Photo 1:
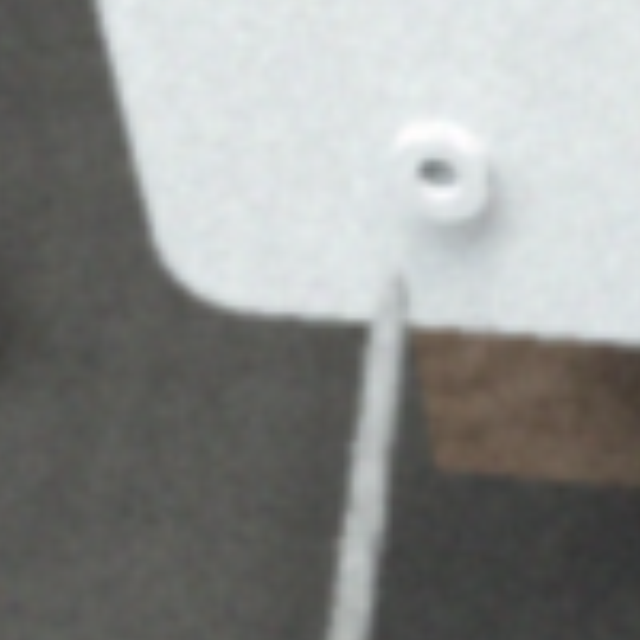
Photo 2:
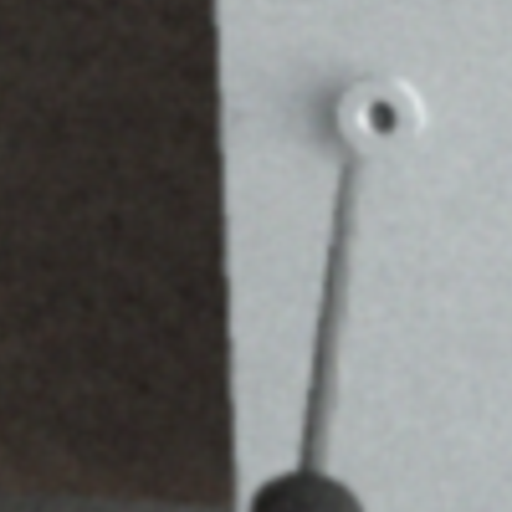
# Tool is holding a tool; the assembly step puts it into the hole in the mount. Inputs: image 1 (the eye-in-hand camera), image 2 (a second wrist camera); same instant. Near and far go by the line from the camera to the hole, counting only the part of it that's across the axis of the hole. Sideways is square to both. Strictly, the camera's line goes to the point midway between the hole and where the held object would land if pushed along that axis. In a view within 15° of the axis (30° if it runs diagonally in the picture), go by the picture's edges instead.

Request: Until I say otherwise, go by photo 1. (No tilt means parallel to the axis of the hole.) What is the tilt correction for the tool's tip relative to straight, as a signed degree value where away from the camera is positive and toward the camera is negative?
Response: -12°
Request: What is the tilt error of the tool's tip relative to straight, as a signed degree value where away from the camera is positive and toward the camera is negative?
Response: +12°
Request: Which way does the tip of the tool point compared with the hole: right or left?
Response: Left
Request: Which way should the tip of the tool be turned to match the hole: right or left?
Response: Right
